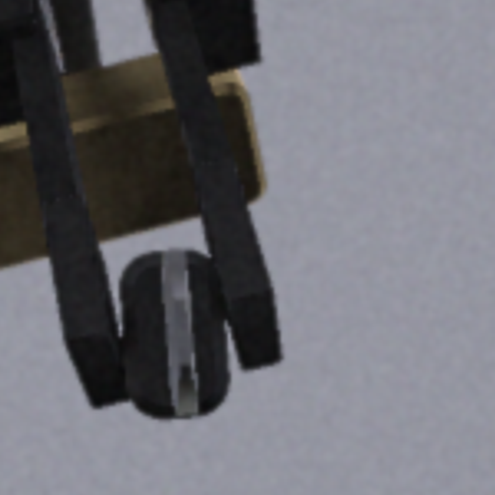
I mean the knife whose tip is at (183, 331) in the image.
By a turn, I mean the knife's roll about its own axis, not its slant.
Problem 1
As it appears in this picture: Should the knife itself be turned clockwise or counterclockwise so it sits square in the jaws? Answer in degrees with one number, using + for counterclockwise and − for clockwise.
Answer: 9.5
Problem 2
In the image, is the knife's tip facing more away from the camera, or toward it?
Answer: Toward
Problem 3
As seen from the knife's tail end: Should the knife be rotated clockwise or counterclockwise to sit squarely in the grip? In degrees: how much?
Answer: 9.5° clockwise
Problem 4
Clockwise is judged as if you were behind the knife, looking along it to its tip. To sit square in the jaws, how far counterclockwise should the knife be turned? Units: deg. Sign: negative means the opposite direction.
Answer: -9.5
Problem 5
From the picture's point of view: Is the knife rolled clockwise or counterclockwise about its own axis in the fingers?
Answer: Clockwise
